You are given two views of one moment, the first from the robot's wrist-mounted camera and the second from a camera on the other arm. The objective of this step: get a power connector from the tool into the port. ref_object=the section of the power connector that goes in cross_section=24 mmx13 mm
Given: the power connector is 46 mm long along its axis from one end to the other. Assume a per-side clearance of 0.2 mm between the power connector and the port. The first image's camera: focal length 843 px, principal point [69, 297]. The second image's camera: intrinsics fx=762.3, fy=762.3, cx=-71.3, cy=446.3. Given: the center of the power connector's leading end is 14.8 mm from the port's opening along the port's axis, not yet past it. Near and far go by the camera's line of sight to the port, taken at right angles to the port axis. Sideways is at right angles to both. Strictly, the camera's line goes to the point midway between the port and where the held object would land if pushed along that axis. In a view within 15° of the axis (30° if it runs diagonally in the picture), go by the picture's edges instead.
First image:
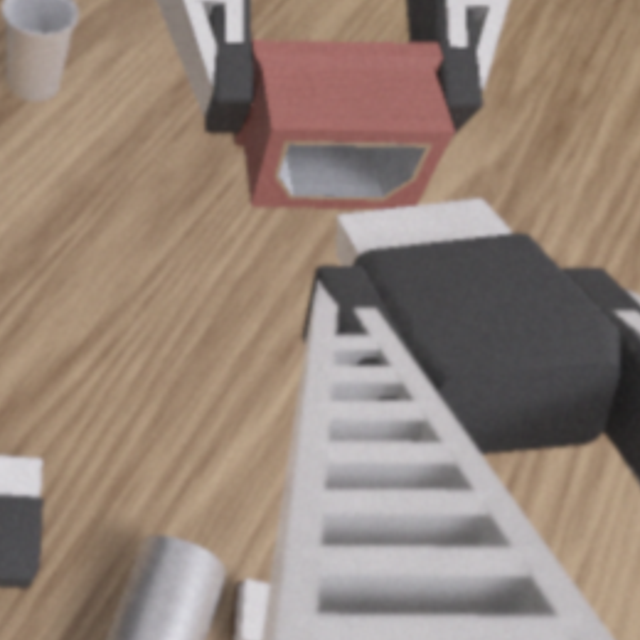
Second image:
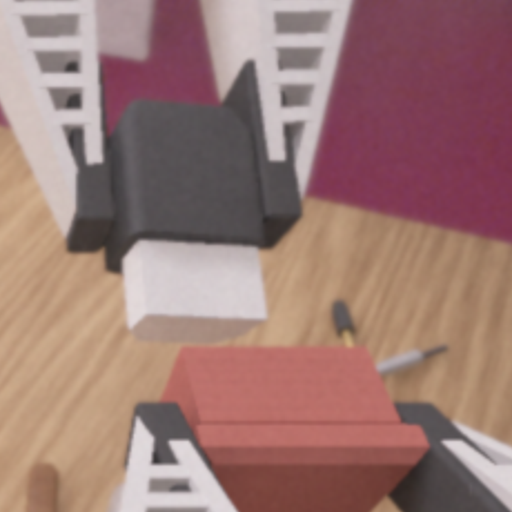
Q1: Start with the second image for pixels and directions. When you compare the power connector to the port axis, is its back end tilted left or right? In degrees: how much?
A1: Right, 9°
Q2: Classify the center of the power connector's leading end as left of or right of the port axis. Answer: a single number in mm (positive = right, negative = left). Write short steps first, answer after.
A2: Tip at [190, 330], port at [252, 385]
Gap along the axis ≈ 14.8 mm
Pushed straight in, it lands at [206, 389]
Its miss has a component of 45.3 px left
Scale that way ≈ 5.92 px/mm
Offset = 45.3 / 5.92 = 7.7 mm
Answer: -7.7
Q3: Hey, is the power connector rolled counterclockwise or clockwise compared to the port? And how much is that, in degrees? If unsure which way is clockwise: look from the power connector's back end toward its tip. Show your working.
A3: Across its tip, its midline runs from [131, 328] to [248, 333]
Matched to the port, that would run from [128, 331] to [252, 329]
So it's rolled about 8° counterclockwise
Answer: Counterclockwise, 8°
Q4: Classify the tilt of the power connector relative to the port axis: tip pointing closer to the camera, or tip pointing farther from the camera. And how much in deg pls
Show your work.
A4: Tip at [190, 330]
30 mm back along its center line: [175, 192]
If it were straight, that would be at [162, 230]
The difference has a component of 37.7 px closer to the camera
At about 3.69 px/mm, that's 37.7 / 3.69 = 10.2 mm
Its back end leans asin(10.2 / 30) = 20° that way, so its tip points farther from the camera
Answer: Farther, 20°
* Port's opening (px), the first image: [347, 171]
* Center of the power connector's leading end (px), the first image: [405, 239]
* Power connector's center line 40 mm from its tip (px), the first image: [503, 384]
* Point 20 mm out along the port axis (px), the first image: [366, 258]
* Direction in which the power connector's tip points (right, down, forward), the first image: [0.00, -0.54, 0.84]
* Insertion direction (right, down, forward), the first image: [0.03, -0.82, 0.58]
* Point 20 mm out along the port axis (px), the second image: [227, 307]
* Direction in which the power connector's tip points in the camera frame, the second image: [0.02, 0.97, -0.24]
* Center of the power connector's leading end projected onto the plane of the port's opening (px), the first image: [389, 177]
